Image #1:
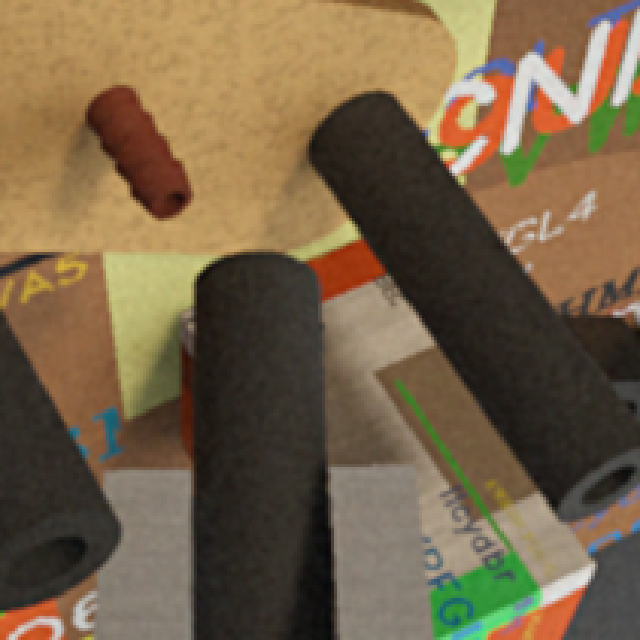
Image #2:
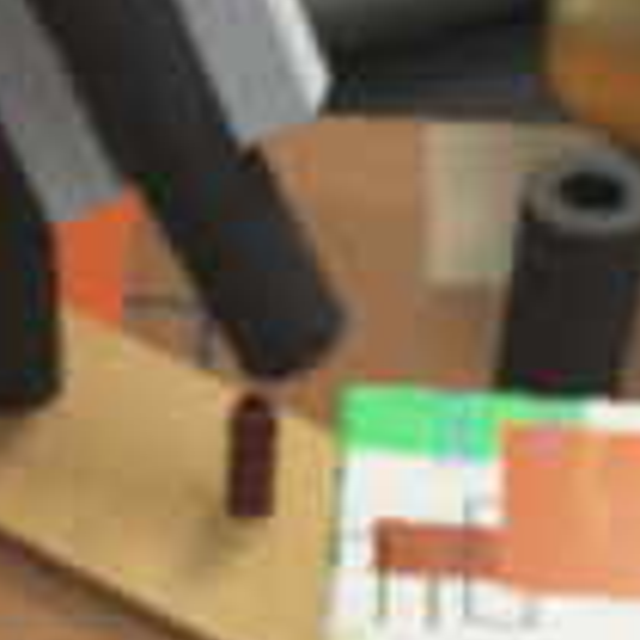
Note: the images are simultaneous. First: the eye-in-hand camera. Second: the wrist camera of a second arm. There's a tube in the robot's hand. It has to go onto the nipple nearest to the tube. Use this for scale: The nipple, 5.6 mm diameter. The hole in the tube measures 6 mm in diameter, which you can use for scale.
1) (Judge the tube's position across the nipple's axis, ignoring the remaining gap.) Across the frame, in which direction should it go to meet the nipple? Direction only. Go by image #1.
left
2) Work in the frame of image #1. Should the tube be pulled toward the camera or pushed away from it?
pulled
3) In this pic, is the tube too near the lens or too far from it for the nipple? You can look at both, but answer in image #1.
Too far
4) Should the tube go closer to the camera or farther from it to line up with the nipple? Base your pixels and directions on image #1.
Closer
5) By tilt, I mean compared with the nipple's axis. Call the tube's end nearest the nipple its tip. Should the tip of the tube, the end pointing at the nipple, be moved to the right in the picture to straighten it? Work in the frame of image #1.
No
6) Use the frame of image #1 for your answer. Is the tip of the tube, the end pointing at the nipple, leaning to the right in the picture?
Yes
